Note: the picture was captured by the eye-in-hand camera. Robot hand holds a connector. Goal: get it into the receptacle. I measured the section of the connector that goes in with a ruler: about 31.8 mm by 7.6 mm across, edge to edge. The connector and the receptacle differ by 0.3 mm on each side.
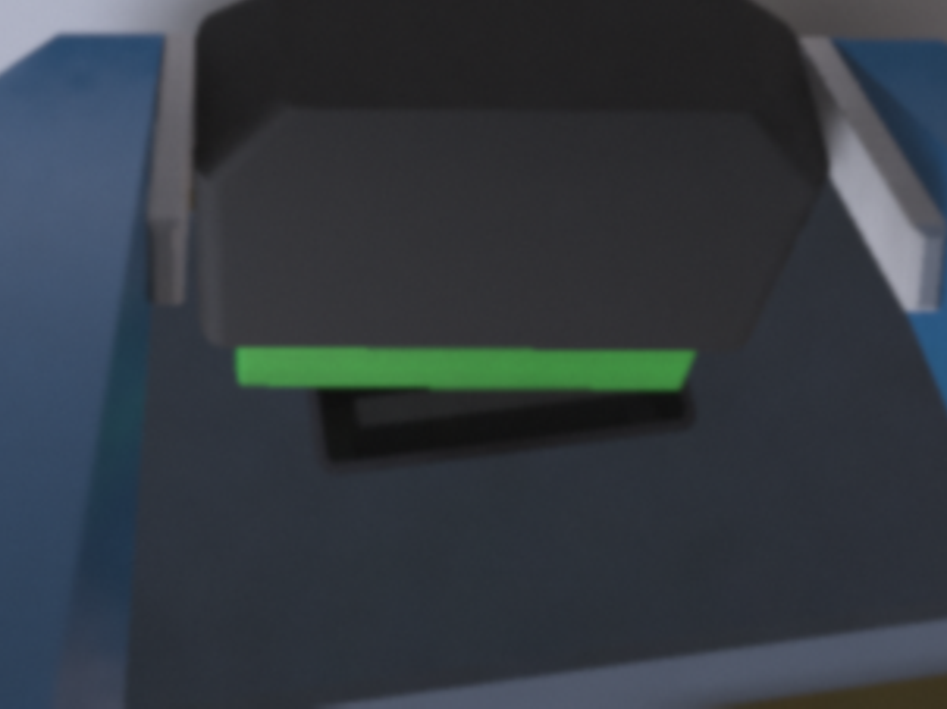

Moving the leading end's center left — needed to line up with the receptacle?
no
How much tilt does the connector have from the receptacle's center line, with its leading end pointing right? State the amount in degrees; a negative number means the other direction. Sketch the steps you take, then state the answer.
Leading end at (455, 332)
30 mm back along its center line: (496, 129)
If it were straight, that would be at (496, 129)
The difference has a component of 0.0 px right
At about 16.87 px/mm, that's 0.0 / 16.87 = 0.0 mm
Its tail end leans asin(0.0 / 30) = 0° that way
Answer: 0
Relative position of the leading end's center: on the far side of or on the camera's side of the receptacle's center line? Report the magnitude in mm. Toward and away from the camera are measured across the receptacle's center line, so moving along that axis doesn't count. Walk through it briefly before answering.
Leading end at (455, 332), receptacle at (498, 391)
Gap along the axis ≈ 32.3 mm
Pushed straight in, it lands at (423, 487)
Its miss has a component of 116.5 px towards the camera
Scale that way ≈ 11.97 px/mm
Offset = 116.5 / 11.97 = 9.7 mm
Answer: camera's side, 9.7 mm
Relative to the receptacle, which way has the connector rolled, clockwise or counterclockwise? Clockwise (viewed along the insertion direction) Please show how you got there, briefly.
Across its leading end, its midline runs from (238, 330) to (672, 334)
Matched to the receptacle, that would run from (239, 359) to (666, 307)
So it's rolled about 7° clockwise
Answer: clockwise
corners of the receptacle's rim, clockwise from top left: (313, 365), (660, 322), (688, 418), (327, 465)
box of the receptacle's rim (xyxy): [313, 322, 688, 465]
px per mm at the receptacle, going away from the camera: 11.5
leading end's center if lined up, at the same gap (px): (541, 228)
